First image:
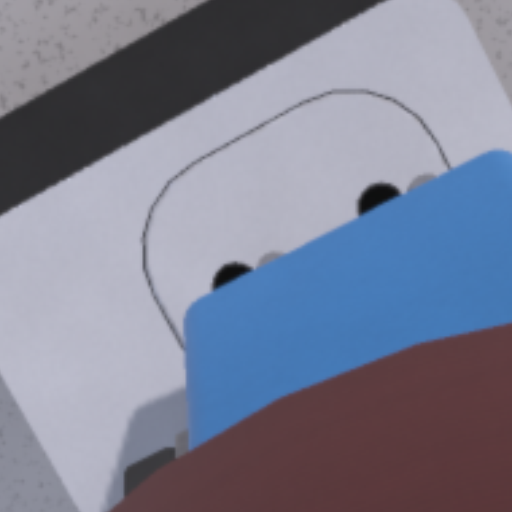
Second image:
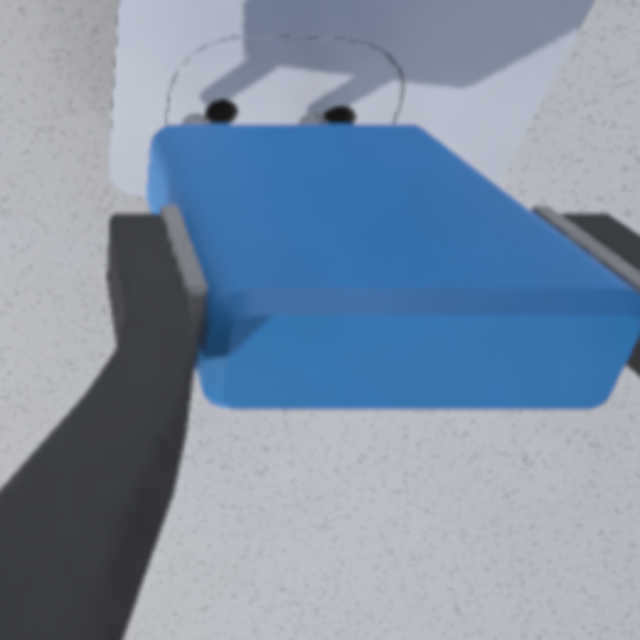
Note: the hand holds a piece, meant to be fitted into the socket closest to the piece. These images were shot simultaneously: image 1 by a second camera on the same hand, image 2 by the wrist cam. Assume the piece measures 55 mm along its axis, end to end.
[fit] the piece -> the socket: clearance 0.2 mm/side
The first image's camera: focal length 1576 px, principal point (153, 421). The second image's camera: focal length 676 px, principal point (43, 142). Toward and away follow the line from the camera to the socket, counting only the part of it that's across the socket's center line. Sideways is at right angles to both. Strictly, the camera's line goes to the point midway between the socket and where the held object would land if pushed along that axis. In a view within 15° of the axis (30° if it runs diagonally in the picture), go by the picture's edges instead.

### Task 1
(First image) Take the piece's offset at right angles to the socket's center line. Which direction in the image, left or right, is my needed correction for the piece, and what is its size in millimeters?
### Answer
Left, 4.4 mm
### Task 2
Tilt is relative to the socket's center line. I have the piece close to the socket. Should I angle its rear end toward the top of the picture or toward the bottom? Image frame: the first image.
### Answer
Top
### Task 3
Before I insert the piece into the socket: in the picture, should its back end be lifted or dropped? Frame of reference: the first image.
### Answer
Lifted
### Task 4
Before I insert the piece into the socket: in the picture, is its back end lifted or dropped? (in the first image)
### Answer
Dropped
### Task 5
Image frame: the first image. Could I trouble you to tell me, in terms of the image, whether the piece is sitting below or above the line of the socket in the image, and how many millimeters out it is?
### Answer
Above, 2.2 mm
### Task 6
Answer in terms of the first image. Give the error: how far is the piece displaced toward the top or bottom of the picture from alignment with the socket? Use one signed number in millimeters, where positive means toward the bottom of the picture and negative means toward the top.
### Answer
-2.2 mm
